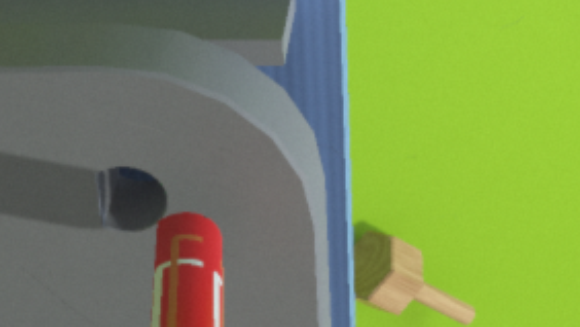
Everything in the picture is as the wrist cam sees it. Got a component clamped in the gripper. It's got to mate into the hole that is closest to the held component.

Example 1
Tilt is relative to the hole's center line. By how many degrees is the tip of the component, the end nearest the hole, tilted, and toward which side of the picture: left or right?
7.0° to the left
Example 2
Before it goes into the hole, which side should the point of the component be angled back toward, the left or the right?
It should be angled back toward the right.
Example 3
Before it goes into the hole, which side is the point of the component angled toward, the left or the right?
It's angled toward the left.
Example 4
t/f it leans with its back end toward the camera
true
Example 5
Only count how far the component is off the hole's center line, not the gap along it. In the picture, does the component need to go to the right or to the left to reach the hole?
It needs to go to the left.
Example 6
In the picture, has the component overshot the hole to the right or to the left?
It has overshot to the right.
